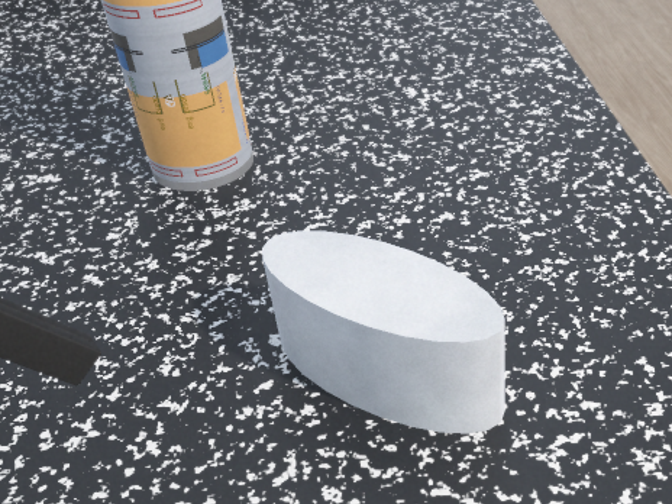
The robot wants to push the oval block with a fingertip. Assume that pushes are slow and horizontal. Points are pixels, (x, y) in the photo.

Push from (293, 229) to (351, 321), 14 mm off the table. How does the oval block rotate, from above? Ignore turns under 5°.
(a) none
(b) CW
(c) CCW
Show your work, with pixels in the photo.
In the photo, it goes mostly down.
The center of mass is at (381, 328). Projected to the push's height, it's at (383, 343).
The push's line passes left of the center of mass.
Pushing down, left of the center of mass, turns it counterclockwise.
Answer: c
